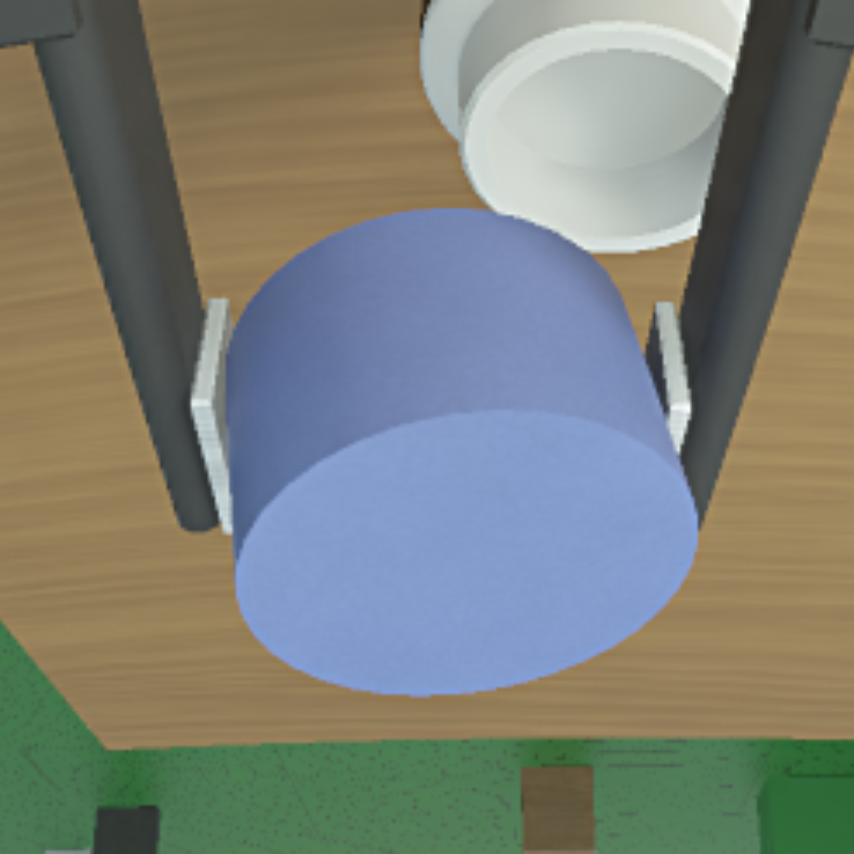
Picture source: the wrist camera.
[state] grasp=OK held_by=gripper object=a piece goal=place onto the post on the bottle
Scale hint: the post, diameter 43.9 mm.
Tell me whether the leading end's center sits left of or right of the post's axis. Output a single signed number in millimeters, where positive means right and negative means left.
-25.1
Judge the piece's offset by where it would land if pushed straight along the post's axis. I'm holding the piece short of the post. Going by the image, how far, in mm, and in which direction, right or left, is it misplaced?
25.1 mm, left
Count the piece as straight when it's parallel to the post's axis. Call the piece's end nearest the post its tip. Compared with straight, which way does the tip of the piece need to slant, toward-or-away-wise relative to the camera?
Toward the camera
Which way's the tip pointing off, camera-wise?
Away from the camera.
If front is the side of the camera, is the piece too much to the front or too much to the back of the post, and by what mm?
Too much to the front, 3.9 mm.
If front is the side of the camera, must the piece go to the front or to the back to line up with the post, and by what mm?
To the back, 3.9 mm.
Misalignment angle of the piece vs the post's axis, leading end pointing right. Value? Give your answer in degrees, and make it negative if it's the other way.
-9
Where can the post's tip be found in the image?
(617, 149)
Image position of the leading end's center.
(430, 368)
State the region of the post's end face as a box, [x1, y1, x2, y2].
[465, 30, 766, 251]
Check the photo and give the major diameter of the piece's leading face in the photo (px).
408 px
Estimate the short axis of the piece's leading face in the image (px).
286 px
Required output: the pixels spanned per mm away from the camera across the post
5.3
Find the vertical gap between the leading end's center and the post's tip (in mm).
45.3 mm
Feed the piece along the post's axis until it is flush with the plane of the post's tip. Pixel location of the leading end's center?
(433, 135)
